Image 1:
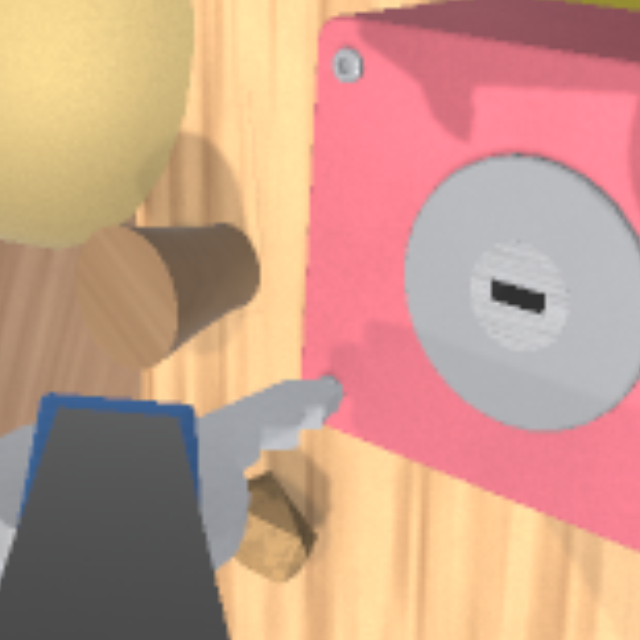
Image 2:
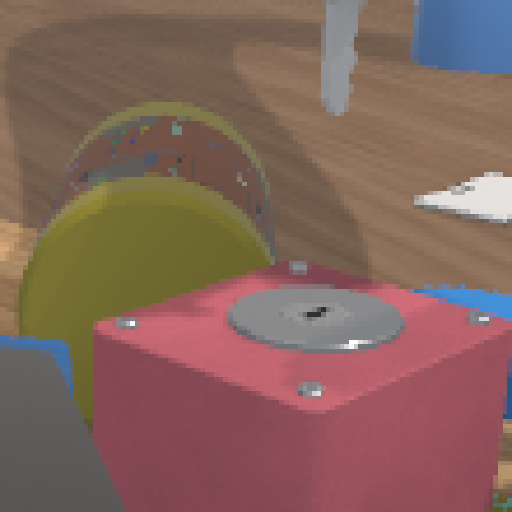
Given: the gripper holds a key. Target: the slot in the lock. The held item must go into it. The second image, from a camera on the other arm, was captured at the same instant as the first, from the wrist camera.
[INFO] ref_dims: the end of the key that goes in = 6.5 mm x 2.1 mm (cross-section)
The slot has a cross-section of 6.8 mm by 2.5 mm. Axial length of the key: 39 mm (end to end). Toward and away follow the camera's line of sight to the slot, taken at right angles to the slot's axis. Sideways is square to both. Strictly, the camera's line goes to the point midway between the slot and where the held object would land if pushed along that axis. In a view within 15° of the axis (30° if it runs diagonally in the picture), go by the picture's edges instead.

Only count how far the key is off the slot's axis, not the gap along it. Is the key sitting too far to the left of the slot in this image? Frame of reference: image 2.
No
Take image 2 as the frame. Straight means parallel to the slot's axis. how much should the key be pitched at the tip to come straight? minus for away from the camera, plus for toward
-3.3°
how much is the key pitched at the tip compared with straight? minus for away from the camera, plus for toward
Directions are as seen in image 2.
+3.3°
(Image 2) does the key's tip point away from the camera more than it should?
no
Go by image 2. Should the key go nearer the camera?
Yes
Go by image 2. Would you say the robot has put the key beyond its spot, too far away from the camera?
Yes
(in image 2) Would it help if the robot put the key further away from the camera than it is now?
No
